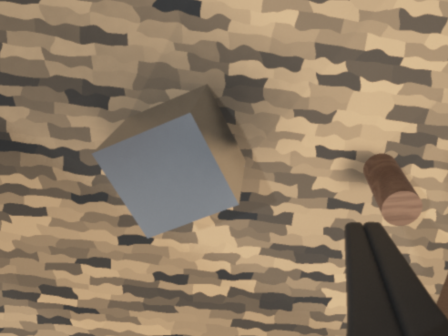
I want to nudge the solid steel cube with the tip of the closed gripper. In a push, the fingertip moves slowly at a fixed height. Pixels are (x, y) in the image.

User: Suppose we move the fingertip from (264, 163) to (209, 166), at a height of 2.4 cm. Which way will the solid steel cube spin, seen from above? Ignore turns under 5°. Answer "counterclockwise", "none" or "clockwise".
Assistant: clockwise
